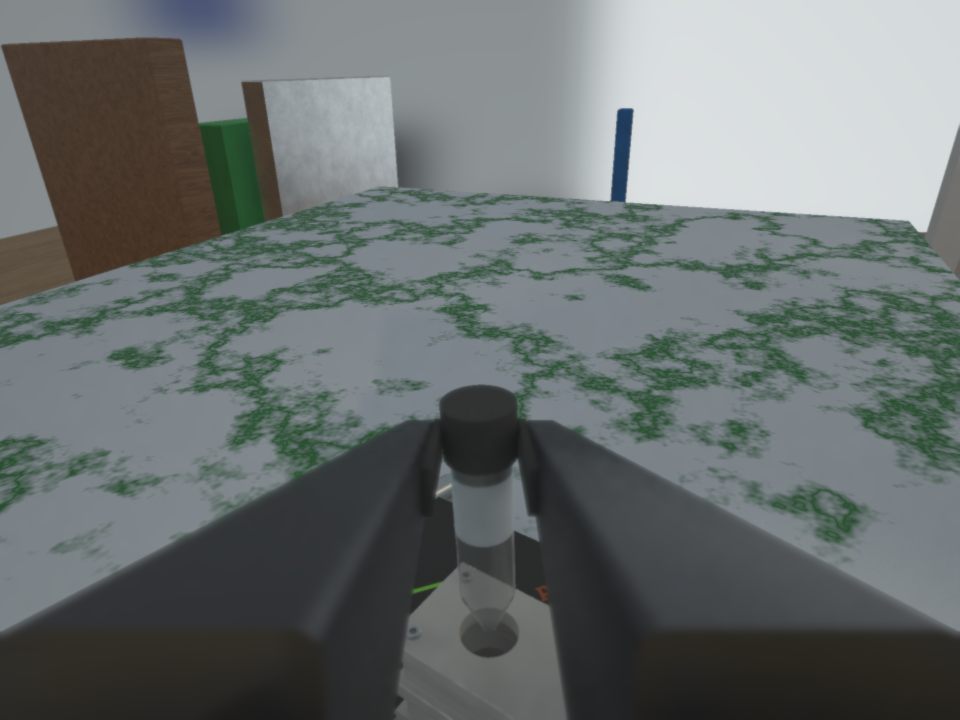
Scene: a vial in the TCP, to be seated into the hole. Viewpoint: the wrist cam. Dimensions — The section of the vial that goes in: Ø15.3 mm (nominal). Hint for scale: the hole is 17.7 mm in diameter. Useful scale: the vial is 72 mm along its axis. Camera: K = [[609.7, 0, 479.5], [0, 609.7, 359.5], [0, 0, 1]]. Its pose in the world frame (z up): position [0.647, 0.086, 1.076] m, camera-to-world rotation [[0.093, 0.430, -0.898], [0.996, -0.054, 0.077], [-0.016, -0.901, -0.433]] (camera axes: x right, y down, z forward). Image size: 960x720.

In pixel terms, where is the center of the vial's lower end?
[489, 626]
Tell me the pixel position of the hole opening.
[489, 631]
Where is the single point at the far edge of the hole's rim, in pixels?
[488, 607]
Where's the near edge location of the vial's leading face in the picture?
[489, 632]
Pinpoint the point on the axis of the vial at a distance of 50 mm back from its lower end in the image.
[482, 480]
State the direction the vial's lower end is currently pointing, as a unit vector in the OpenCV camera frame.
[0.04, 0.91, 0.41]
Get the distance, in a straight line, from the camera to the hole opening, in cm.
19.7 cm
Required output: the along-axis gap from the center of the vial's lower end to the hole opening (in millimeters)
6.7 mm
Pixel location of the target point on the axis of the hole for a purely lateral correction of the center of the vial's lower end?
[489, 615]
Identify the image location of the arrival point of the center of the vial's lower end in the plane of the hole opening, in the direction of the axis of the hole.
[489, 643]
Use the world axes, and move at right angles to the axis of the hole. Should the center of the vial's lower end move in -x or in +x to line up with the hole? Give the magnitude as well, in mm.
-x, 4.0 mm
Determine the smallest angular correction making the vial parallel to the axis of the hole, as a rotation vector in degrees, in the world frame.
[-1, 2, 0]
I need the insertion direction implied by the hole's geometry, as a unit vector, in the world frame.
[0.00, 0.00, -1.00]
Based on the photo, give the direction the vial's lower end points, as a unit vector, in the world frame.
[0.03, 0.02, -1.00]
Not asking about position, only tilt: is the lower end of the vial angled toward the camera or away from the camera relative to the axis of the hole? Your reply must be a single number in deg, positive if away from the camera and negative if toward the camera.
-1
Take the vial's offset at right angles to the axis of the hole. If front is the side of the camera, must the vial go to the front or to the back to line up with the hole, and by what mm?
To the back, 4.0 mm.
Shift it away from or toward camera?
Away
